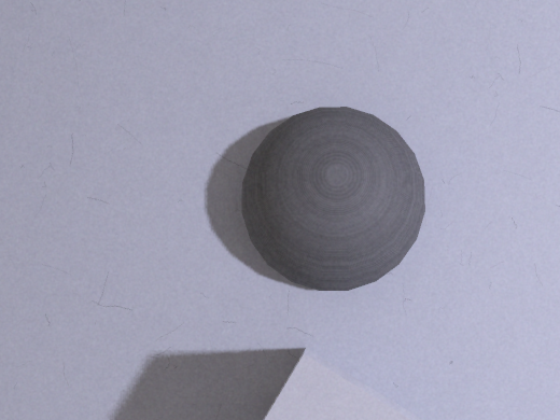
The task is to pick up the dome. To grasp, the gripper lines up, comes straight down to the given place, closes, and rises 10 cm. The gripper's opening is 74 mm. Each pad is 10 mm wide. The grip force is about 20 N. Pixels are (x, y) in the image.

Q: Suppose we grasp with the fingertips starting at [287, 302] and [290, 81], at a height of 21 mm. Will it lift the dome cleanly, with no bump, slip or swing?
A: No.
